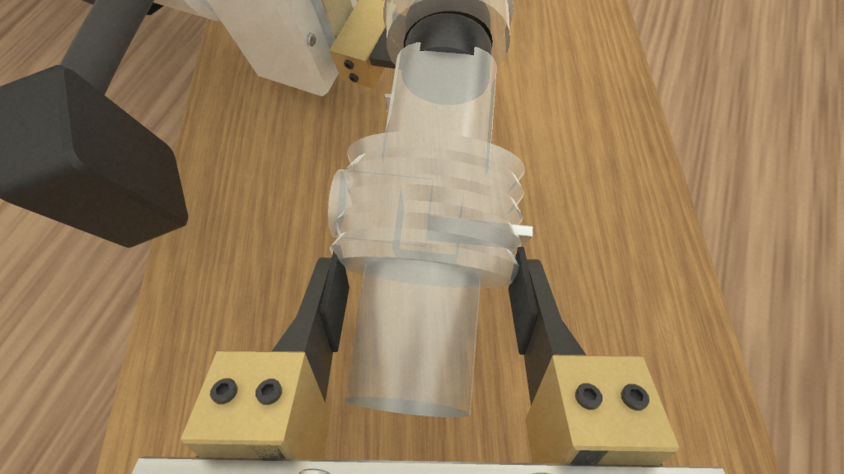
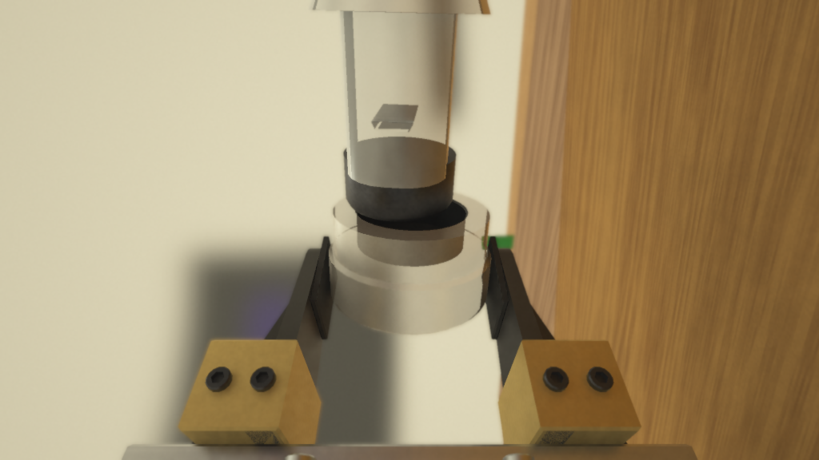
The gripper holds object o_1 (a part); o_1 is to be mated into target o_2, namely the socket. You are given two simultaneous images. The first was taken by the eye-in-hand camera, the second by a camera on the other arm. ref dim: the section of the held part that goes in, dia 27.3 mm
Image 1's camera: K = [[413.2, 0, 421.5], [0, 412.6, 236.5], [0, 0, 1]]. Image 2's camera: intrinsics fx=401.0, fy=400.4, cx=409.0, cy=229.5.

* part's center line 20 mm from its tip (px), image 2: (400, 120)
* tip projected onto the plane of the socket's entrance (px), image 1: (448, 39)
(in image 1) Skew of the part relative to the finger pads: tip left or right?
right
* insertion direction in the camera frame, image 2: [-0.03, 0.92, 0.39]
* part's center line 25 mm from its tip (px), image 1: (441, 114)
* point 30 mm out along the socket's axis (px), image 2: (415, 85)
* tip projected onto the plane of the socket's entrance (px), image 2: (399, 207)
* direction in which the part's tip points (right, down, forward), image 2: [-0.02, 0.88, 0.48]
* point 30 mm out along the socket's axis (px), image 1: (448, 127)
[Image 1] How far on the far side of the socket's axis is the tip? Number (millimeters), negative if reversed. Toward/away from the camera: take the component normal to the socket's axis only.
-3.2
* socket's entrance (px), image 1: (447, 46)
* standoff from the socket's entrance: 2.5 mm
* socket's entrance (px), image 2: (411, 208)
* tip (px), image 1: (448, 46)
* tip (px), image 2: (399, 198)
